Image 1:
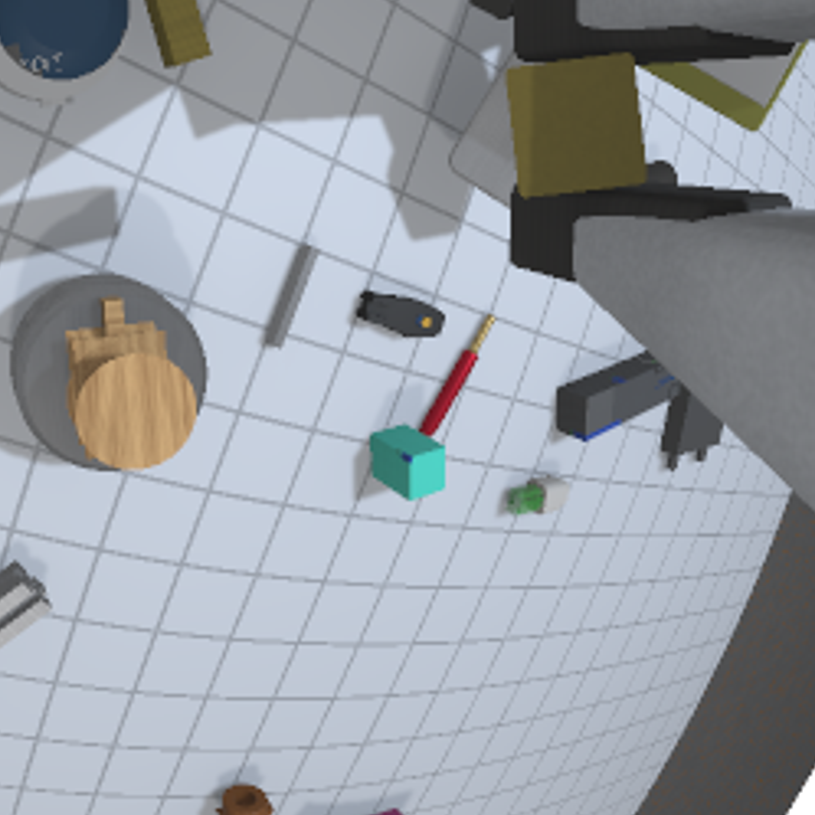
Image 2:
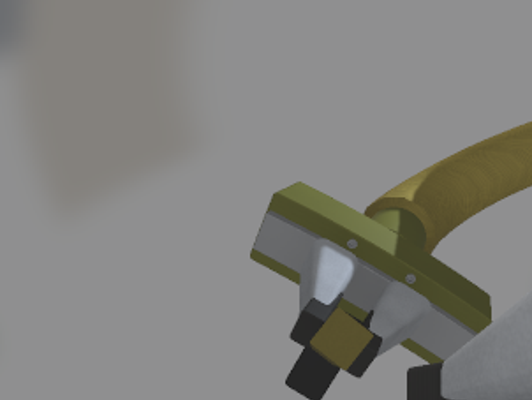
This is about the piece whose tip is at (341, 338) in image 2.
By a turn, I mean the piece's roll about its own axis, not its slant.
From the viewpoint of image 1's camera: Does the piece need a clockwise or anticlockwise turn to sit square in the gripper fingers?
Clockwise
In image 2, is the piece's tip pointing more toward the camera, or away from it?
Toward
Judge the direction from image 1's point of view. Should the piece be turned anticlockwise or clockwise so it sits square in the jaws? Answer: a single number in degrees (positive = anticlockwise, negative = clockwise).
-8
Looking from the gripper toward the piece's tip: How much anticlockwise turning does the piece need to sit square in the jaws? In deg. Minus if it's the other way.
-8
